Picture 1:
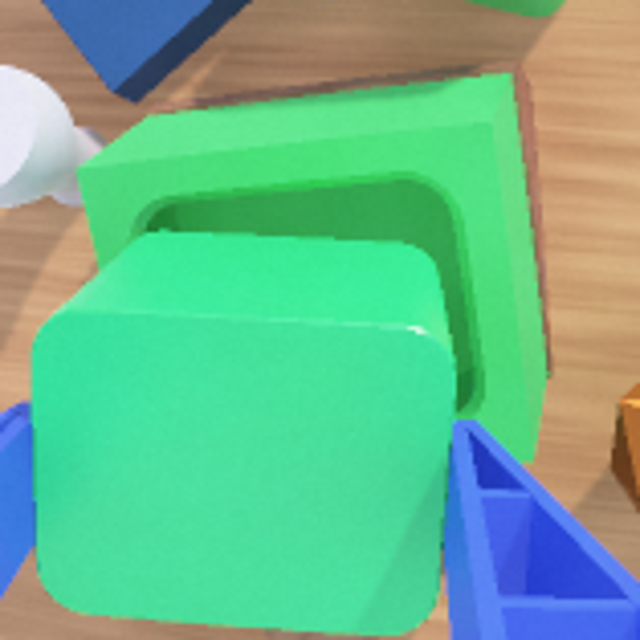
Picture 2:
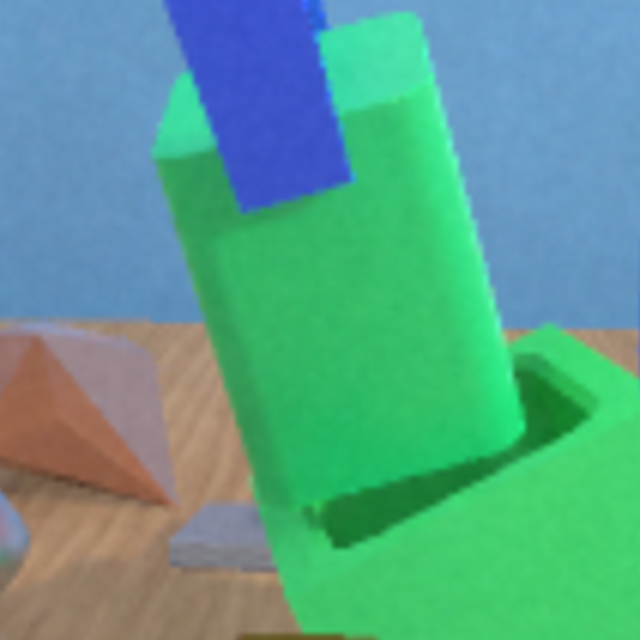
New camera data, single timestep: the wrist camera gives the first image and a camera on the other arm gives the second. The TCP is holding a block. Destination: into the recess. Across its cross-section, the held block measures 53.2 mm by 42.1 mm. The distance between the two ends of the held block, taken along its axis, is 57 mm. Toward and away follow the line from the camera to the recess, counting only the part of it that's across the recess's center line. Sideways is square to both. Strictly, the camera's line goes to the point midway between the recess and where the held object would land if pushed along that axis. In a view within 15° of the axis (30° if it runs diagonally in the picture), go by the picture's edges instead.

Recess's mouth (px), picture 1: [305, 316]
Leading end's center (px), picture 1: [275, 359]
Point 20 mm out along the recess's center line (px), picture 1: [275, 365]
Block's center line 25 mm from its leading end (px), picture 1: [261, 404]
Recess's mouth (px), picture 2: [436, 442]
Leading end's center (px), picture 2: [387, 406]
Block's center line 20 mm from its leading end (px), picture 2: [355, 294]
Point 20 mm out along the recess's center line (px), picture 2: [383, 330]
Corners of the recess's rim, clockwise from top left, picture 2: [297, 467], [518, 351], [599, 413], [334, 553]
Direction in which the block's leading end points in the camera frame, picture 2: [0.26, 0.94, 0.24]
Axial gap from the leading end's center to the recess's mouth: 7.8 mm
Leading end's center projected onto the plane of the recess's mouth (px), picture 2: [408, 449]
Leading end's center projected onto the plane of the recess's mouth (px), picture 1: [287, 341]
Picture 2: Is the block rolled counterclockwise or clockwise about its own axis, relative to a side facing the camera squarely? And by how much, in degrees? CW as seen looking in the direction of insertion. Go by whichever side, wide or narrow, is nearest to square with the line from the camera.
5° clockwise
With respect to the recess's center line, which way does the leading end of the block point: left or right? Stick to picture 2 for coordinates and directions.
Left
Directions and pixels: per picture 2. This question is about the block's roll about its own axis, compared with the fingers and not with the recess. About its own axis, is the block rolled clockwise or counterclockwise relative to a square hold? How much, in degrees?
1° clockwise
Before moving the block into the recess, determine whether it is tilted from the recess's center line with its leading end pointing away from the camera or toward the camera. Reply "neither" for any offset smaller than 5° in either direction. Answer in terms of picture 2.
Away
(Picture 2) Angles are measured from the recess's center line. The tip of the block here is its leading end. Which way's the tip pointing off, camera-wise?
Away from the camera.
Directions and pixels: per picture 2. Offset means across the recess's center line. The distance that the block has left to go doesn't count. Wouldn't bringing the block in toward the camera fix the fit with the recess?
Yes
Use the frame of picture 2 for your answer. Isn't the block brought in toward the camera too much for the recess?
No
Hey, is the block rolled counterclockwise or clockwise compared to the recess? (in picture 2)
Clockwise
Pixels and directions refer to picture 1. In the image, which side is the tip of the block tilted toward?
Left
